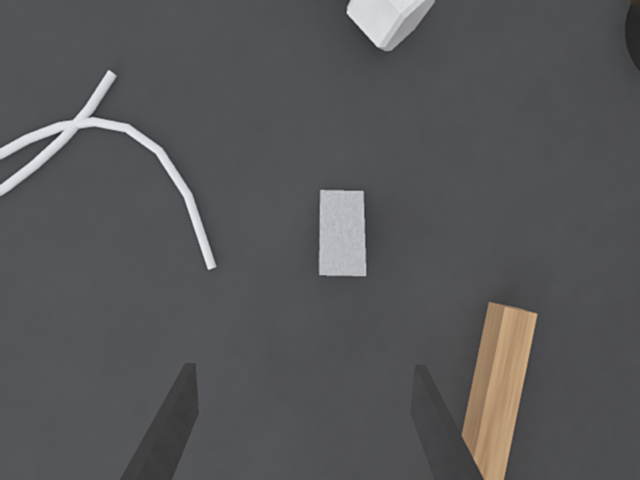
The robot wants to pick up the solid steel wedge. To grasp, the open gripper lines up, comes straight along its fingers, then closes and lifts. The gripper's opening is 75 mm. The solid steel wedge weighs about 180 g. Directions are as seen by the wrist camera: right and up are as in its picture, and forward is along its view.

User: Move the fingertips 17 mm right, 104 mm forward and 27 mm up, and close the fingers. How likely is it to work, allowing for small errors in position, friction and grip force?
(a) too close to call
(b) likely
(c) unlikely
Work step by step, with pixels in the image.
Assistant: Open fingertips: (279, 279) and (399, 281)
Their height above the table: 30 mm
Way in: clear.
Between the pads: nothing. They close 8 mm short of it.
Answer: c

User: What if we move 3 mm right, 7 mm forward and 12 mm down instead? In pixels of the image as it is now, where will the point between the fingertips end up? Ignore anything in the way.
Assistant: (314, 413)

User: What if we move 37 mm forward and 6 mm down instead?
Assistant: (308, 368)

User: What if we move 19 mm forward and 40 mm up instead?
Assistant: (307, 270)
